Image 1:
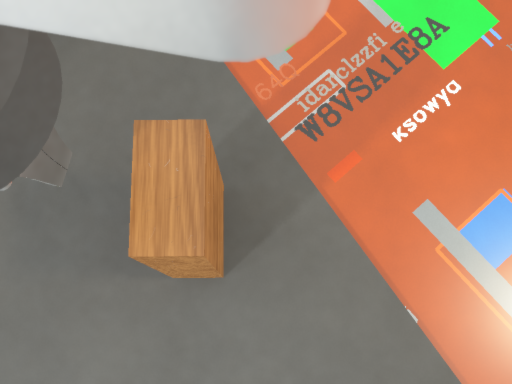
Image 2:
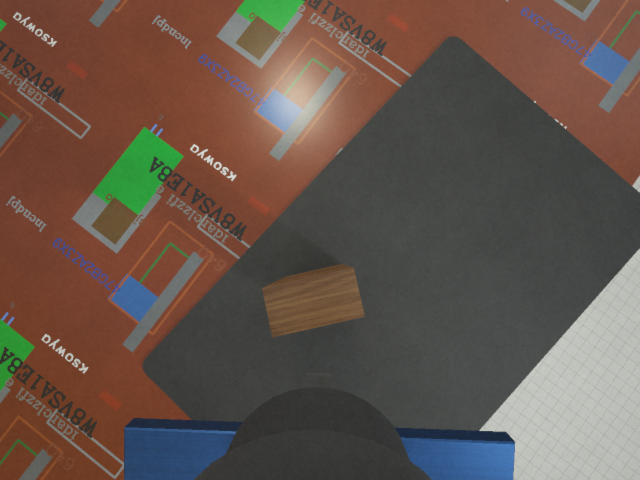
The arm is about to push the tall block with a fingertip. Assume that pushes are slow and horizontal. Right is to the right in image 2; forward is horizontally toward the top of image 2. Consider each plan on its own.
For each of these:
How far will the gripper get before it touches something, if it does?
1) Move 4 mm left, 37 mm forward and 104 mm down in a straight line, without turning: About 48 mm
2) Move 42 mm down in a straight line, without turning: All the way
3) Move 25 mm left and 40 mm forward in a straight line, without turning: All the way
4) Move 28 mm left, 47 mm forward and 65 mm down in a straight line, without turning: About 31 mm
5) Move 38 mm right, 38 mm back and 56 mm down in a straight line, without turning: All the way
